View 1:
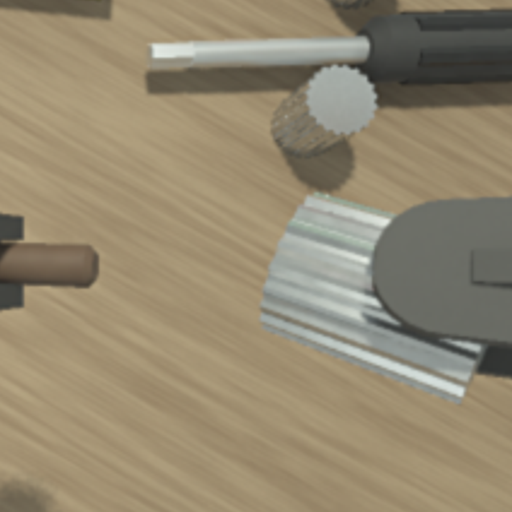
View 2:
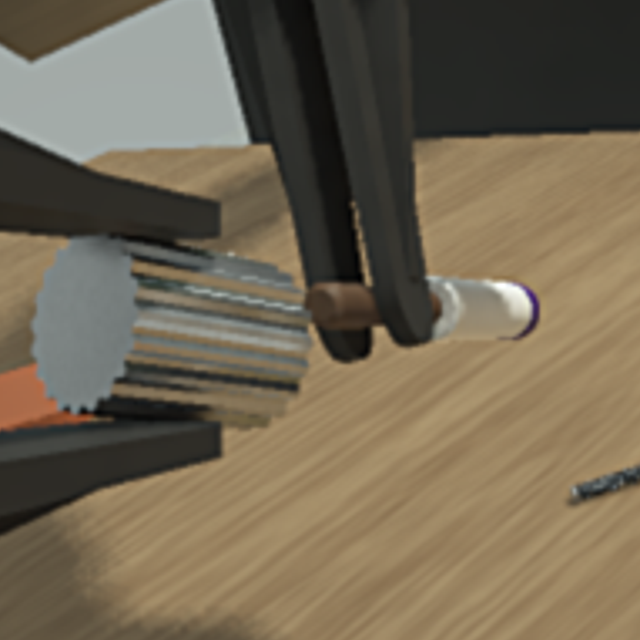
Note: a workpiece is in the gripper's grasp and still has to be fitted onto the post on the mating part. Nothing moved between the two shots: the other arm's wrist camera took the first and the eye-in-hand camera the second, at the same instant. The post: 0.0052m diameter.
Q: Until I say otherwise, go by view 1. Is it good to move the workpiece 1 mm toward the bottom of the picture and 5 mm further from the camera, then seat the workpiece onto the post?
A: No. That move goes the wrong way. Tilt the workpiece's back end 17.2° toward the top of the picture and 12.2° further from the camera, pivoting on its leading end. Move the workpiece 1 mm toward the bottom of the picture and 5 mm nearer to the camera. Then slide it straight on.
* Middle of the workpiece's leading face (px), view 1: [291, 262]
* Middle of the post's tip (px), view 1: [95, 266]
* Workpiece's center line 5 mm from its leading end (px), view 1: [336, 277]
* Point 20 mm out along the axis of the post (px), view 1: [276, 273]
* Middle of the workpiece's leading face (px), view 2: [252, 346]
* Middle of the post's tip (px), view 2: [320, 305]
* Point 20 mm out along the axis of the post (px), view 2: [236, 302]
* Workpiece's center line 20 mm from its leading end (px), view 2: [84, 320]
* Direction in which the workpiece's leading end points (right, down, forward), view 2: [0.79, 0.14, 0.60]
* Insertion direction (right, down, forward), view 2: [0.55, 0.02, 0.84]
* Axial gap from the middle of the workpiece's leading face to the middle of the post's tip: 21 mm
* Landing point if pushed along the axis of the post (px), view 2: [340, 343]
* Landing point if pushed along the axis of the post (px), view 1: [105, 256]
